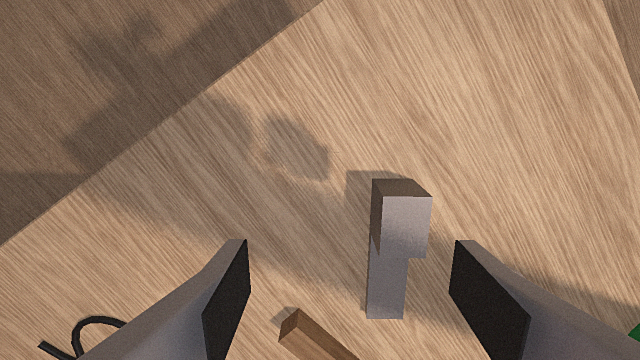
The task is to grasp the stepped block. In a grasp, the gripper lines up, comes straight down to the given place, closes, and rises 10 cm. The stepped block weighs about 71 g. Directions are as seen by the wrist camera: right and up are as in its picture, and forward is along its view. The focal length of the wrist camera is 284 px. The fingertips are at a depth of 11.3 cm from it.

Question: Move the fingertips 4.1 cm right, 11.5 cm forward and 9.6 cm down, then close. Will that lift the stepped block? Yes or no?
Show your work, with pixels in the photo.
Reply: Open fingertips: (336, 342) and (436, 343)
Their height above the table: 2.5 cm
Way in: clear.
Between the pads: nothing. They close 1.6 cm short of it.
Answer: No

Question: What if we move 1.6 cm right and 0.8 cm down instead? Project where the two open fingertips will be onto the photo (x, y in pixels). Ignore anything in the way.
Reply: (288, 287) and (491, 288)

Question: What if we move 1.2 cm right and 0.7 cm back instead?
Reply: (276, 272) and (493, 273)
